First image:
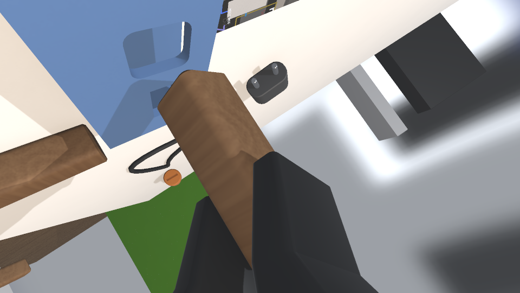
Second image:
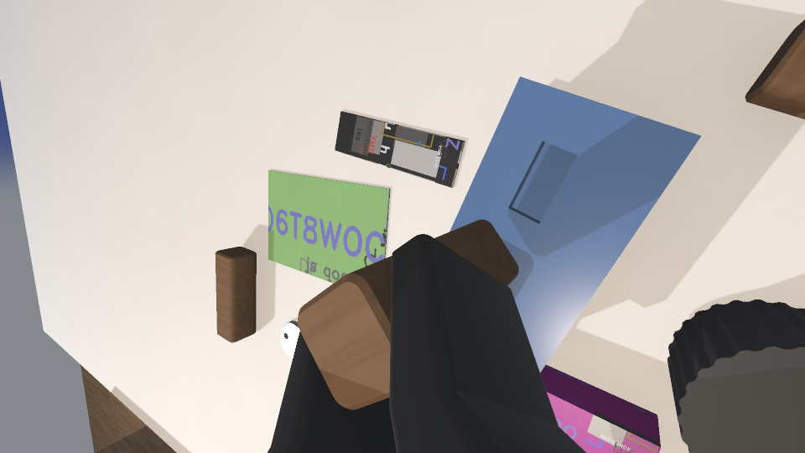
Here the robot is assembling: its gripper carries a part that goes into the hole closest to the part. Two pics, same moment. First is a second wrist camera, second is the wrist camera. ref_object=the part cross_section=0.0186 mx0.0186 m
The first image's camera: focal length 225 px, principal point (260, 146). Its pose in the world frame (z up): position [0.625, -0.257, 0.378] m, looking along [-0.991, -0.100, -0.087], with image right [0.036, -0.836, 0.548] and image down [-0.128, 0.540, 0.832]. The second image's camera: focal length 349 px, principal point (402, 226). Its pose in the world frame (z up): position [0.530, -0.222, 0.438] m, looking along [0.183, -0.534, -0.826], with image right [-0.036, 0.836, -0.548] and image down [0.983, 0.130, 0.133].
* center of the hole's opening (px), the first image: (160, 52)
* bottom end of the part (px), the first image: (191, 89)
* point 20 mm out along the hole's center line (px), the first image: (196, 107)
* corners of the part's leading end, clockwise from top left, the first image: (183, 68), (223, 73), (196, 104), (156, 106)
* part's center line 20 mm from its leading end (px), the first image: (224, 142)
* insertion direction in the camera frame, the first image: [-0.55, -0.83, 0.09]
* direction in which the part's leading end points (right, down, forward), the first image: [-0.54, -0.84, 0.12]
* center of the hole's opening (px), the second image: (495, 268)
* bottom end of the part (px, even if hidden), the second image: (478, 258)
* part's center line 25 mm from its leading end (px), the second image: (438, 285)
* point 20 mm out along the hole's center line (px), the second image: (470, 285)
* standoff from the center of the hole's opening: 11.8 mm
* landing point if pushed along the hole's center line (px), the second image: (492, 250)
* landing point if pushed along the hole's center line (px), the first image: (171, 59)
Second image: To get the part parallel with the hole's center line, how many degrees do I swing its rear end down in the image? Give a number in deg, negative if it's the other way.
-2
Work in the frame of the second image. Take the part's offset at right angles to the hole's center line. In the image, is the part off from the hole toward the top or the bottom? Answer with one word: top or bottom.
top
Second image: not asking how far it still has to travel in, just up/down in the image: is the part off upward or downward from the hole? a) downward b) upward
b
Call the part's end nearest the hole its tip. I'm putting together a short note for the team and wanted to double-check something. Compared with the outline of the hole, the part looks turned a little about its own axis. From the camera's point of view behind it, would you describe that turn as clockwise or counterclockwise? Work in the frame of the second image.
Clockwise
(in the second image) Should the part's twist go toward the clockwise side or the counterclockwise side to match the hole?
counterclockwise
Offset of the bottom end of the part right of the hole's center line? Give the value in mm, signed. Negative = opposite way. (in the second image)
-1.2
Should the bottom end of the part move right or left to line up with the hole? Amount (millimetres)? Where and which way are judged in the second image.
right, 1.2 mm
